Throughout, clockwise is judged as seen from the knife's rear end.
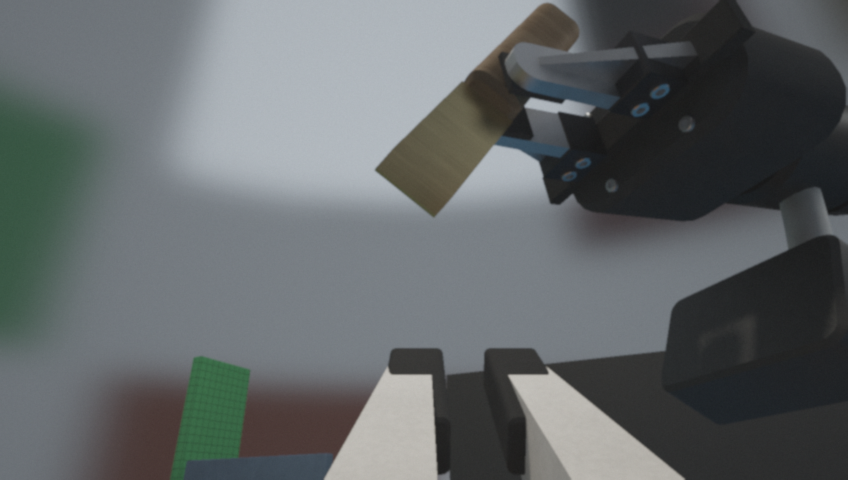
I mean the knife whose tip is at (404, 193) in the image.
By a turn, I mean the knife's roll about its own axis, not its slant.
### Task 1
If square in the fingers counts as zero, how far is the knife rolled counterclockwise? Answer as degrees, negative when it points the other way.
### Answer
0
